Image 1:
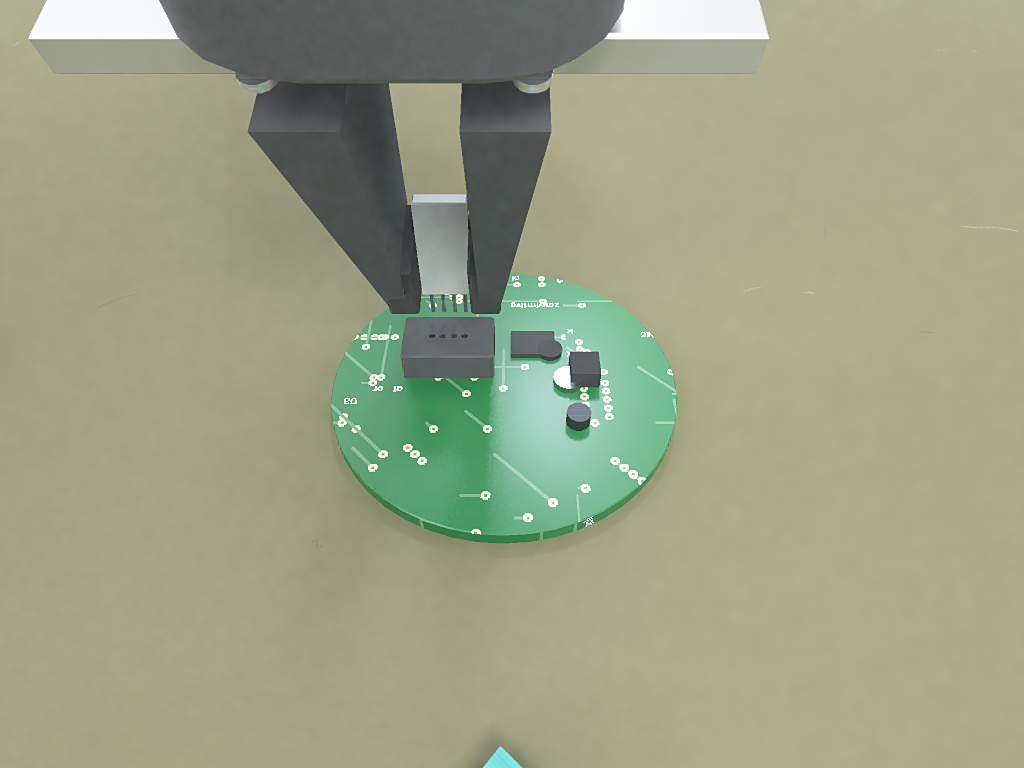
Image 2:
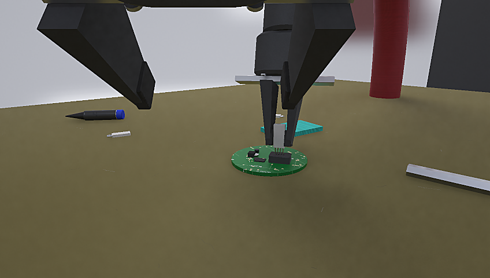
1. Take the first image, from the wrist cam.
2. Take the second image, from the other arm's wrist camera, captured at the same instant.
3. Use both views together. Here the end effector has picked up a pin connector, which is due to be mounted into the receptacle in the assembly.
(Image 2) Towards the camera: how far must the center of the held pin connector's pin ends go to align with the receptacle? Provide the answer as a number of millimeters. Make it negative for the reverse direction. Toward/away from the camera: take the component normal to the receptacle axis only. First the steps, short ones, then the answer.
Image 2: tip at [279, 153], receptacle at [280, 154]
Image 1: tip at [449, 310], receptacle at [448, 335]
Let g be the gap along the axis, d the offset away from image 2's camera, and s the offset to the right in image 2
s ≈ -1.1 mm
In image 2 it looks 0.7 mm out along the axis: 0.94 g + 0.35 d = 0.7
In image 1 it looks 5.7 mm out along the axis: 0.72 g - 0.69 d - 0.02 s = 5.7
Solving: g = 2.7 mm, d = -5.4 mm
Answer: -5.4
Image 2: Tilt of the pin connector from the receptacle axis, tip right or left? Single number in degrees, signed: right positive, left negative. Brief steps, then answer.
Tip at [279, 153]
30 mm back along its center line: [279, 124]
If it were straight, that would be at [279, 124]
The difference has a component of 0.0 px right
At about 1.05 px/mm, that's 0.0 / 1.05 = 0.0 mm
Its upper end leans asin(0.0 / 30) = 0° that way
Answer: 0
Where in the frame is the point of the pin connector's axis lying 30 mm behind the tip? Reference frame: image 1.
[439, 198]
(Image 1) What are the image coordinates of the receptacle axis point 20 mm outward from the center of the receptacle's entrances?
[441, 266]
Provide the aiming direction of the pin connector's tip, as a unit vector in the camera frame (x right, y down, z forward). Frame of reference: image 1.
[0.00, 0.67, 0.74]
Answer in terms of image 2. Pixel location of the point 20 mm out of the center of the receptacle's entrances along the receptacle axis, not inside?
[280, 135]
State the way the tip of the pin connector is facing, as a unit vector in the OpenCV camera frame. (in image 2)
[0.01, 0.95, 0.30]
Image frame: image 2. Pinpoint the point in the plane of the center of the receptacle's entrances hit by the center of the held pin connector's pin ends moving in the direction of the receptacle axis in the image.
[278, 156]
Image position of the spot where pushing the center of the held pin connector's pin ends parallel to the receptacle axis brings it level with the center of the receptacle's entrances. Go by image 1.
[450, 319]
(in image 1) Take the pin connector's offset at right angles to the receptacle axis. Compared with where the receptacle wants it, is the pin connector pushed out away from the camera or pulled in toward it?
Pushed out
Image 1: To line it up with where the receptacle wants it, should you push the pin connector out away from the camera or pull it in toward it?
Pull in
